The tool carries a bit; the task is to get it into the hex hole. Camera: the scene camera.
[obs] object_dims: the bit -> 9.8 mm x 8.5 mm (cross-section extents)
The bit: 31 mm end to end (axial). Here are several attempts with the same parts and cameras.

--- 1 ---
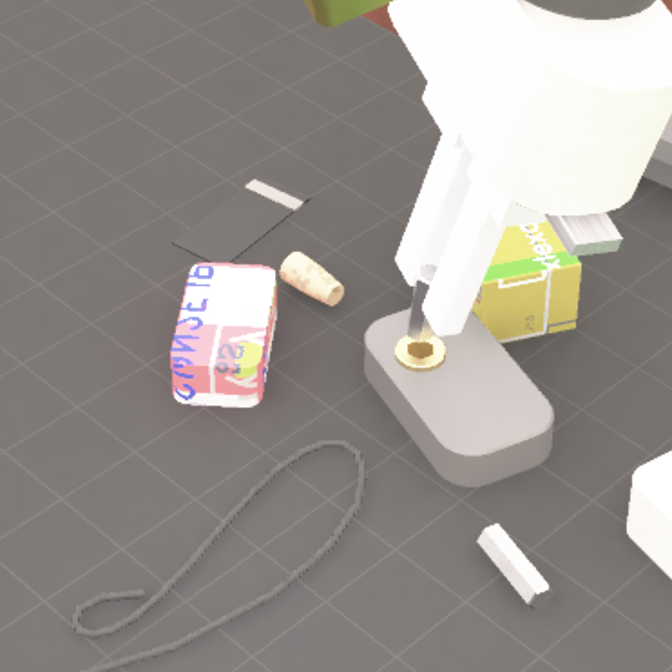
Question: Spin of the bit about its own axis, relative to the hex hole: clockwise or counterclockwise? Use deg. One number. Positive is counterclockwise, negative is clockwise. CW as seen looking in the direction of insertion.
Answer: 0.7
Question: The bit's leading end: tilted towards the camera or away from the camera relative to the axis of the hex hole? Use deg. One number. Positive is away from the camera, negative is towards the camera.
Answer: 8.5
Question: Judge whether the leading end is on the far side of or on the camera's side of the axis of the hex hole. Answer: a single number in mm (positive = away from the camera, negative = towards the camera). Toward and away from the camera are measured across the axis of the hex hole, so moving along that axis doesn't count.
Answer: 2
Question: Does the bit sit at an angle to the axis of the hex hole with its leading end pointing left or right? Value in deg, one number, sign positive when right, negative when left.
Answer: -5.7
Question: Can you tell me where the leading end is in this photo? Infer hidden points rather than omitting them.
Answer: [419, 333]
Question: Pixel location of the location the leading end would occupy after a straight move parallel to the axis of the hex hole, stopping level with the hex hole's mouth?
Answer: [419, 344]

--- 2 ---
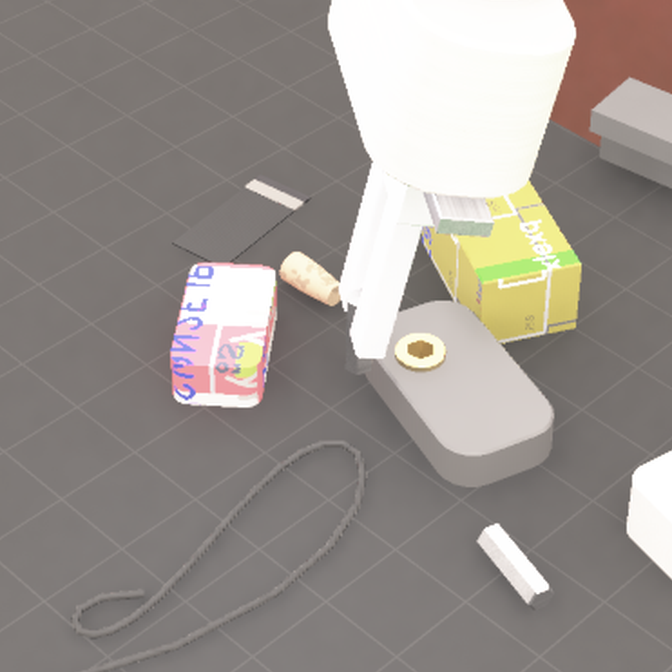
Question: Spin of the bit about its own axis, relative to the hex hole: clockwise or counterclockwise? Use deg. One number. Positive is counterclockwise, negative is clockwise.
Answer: -1.5
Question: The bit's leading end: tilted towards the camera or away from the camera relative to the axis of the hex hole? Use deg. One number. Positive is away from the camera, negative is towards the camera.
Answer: -0.4
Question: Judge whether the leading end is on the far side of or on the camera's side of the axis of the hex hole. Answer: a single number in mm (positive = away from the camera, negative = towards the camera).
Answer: -10
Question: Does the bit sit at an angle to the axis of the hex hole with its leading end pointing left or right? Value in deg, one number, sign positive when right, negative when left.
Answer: -0.8
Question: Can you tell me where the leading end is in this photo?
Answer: [358, 366]
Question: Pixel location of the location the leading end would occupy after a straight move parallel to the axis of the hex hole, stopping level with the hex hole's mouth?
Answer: [358, 367]

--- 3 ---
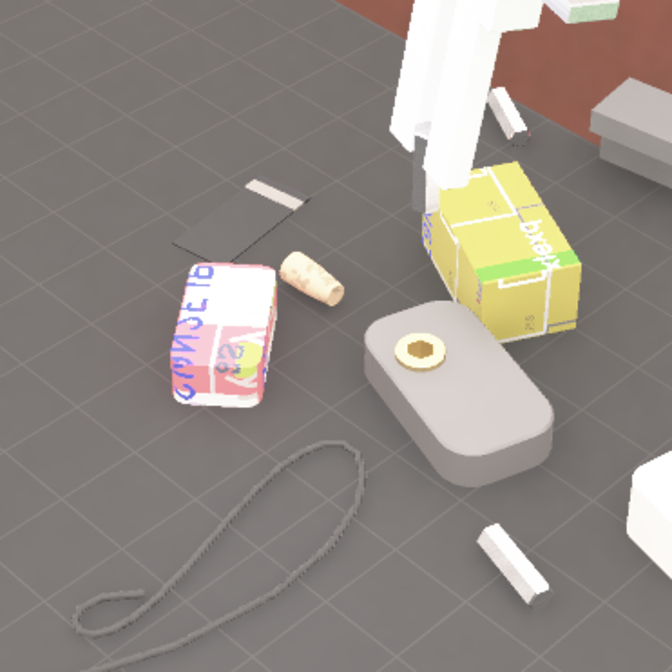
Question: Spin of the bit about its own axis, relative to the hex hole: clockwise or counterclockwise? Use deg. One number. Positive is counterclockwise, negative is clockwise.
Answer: 0.0
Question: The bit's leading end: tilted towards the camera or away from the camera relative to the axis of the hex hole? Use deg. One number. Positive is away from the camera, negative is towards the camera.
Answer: 0.0
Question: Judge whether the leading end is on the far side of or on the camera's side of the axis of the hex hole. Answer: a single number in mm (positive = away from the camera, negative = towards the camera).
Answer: 0
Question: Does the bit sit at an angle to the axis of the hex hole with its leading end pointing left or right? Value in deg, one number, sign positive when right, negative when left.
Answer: 0.0
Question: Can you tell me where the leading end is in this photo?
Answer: [425, 206]
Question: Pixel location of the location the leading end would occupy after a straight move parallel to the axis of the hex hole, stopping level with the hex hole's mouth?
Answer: [420, 349]

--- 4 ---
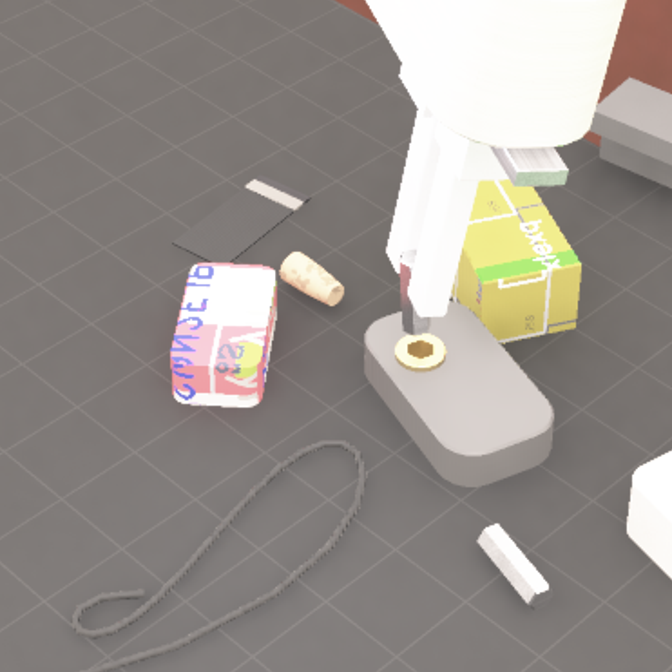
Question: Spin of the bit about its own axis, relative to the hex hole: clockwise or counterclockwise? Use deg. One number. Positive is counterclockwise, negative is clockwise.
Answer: -8.5
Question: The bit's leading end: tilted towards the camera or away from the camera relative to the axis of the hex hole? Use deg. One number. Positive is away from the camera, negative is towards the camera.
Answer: -1.3
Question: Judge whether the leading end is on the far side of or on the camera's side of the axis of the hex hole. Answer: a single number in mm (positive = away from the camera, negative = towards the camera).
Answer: -1
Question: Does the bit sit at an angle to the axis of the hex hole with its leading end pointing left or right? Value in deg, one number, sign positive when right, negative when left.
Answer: 3.7
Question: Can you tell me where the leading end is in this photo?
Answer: [416, 328]
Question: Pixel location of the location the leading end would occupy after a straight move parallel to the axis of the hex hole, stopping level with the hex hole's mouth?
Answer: [416, 350]

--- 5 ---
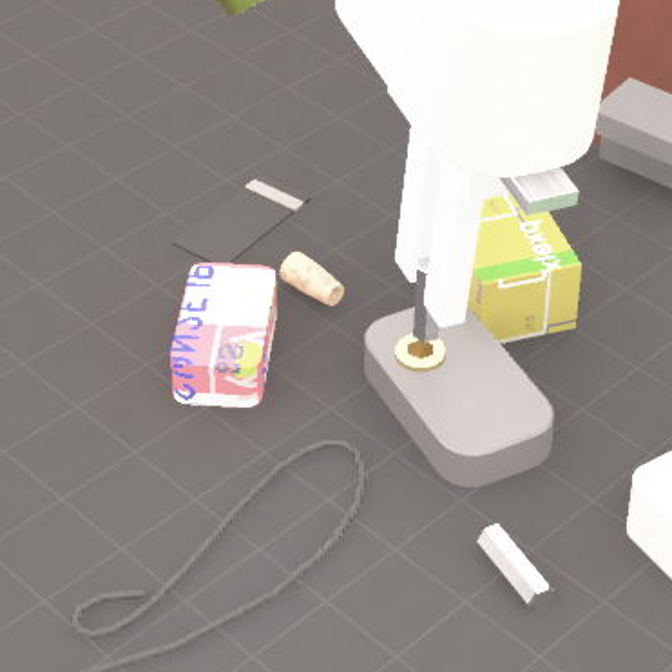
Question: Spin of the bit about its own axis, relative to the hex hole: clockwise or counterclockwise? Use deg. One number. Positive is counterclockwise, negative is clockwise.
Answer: -3.8
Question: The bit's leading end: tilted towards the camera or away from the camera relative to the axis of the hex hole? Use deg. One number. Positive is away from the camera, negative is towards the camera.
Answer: -0.2
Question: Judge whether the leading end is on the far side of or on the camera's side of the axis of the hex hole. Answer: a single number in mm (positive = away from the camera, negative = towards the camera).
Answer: -2
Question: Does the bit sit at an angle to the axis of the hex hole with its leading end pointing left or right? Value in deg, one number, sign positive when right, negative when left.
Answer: -1.2
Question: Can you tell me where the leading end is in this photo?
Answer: [426, 334]
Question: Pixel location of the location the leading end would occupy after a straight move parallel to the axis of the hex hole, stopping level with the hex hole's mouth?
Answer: [425, 354]

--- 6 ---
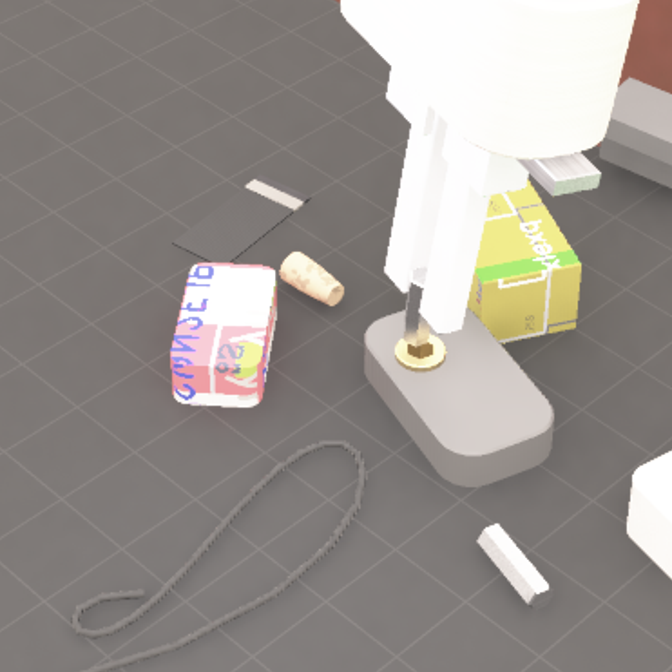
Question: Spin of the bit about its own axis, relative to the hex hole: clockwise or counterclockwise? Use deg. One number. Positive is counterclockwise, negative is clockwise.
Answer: 1.5
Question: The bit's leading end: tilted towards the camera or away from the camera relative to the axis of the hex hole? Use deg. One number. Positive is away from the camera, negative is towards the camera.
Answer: 7.3
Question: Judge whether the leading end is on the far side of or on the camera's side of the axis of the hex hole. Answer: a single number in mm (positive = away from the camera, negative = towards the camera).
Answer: 3
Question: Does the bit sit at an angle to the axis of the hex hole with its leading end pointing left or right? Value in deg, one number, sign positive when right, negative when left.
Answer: -3.7
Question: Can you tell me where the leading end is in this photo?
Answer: [415, 337]
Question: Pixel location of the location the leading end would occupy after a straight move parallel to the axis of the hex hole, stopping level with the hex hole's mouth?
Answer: [415, 342]
